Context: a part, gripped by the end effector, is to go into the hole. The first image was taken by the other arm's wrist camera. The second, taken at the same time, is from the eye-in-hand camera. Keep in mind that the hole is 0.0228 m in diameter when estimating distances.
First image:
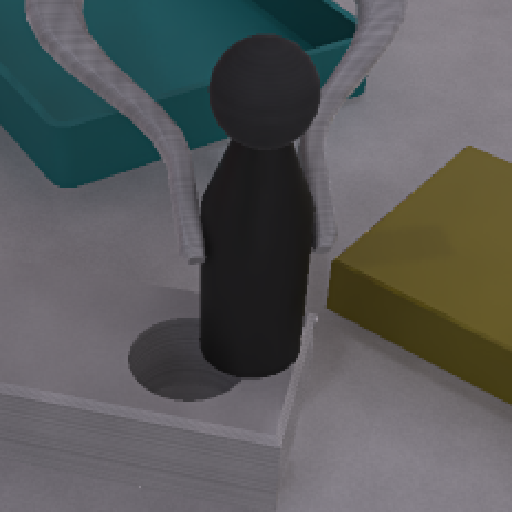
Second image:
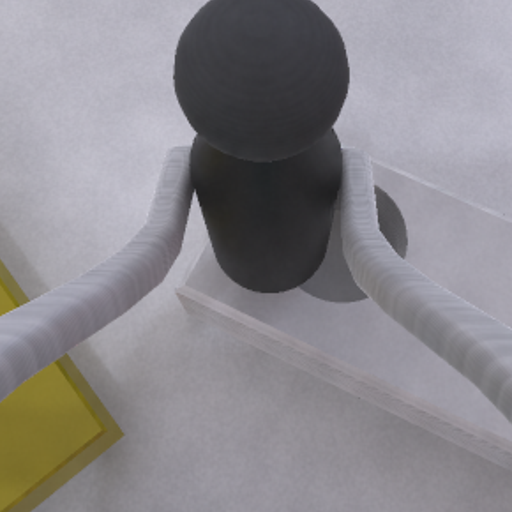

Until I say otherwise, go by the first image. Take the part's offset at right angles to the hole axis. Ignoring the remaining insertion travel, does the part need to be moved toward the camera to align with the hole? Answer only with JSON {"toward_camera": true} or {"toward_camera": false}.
{"toward_camera": true}
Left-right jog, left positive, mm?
12 mm
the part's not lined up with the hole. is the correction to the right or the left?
to the left
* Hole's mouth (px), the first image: (188, 357)
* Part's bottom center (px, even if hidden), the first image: (249, 344)
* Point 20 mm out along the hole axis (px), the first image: (189, 276)
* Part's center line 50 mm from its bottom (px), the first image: (263, 114)
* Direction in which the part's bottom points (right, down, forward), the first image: [-0.05, 0.69, 0.72]
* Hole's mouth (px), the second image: (341, 236)
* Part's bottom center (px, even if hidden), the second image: (270, 237)
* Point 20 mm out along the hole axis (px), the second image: (351, 194)
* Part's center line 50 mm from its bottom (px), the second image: (263, 93)
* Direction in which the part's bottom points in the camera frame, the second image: [-0.05, 0.38, 0.93]
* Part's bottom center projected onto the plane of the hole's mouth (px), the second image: (270, 239)
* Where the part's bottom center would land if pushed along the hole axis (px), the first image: (249, 348)
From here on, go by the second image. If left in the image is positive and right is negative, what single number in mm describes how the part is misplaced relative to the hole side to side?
+12 mm
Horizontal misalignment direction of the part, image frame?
left
